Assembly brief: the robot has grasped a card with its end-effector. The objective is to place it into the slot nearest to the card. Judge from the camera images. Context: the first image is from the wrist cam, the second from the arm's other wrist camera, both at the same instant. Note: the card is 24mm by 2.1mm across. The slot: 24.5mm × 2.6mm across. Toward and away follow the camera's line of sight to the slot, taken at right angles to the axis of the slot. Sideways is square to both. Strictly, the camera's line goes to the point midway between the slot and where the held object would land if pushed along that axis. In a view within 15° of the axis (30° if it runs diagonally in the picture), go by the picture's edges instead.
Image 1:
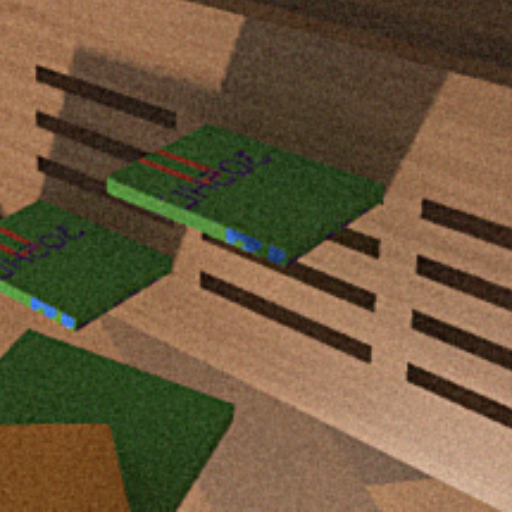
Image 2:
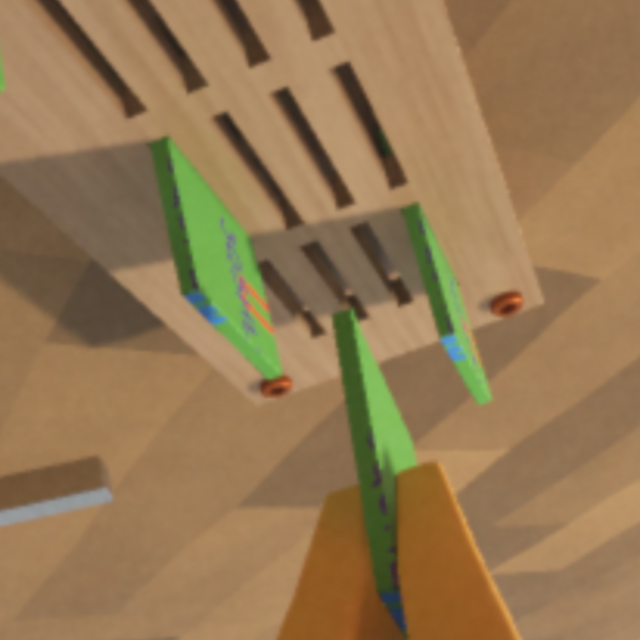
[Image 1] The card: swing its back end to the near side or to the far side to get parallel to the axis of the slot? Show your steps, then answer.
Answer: If it were straight, the card would be seen about 51° from end-on
It's seen about 41° from end-on
Its back end leans 51 - 41 = 10° to the near side, so its leading end points to the far side
Answer: Far side

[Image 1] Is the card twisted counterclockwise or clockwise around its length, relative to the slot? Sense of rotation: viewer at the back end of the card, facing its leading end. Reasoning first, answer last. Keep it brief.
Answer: Across its leading end, its midline runs from [28, 335] to [234, 411]
Matched to the slot, that would run from [28, 340] to [235, 406]
So it's rolled about 3° clockwise
Answer: Clockwise

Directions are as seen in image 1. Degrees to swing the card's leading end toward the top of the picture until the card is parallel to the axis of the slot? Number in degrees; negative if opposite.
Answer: -11

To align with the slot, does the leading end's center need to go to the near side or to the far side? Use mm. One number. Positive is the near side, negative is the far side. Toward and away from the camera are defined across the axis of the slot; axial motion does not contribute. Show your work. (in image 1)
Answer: Image 1: leading end at [127, 371], slot at [283, 265]
Image 2: leading end at [374, 382], slot at [314, 153]
Let g be the gap along the axis, d the offset away from image 1's camera, and s the offset downward in image 1
s ≈ 0.0 mm
In image 1 it looks 20.2 mm out along the axis: 0.68 g + 0.74 d = 20.2
In image 2 it looks 0.0 mm across the axis (right is positive): 0.86 d + 0.52 s = 0.0
Solving: g = 29.7 mm, d = 0.0 mm
Answer: 0.0
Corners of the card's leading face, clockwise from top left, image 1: [29, 327], [235, 403], [233, 420], [28, 343]
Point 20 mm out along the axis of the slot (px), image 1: [183, 333]
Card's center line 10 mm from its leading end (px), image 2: [388, 457]
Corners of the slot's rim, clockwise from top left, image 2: [265, 94], [287, 85], [357, 203], [337, 210]
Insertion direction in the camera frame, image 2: [-0.23, -0.92, 0.33]
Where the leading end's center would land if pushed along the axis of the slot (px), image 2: [314, 153]
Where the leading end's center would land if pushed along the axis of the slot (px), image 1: [284, 265]
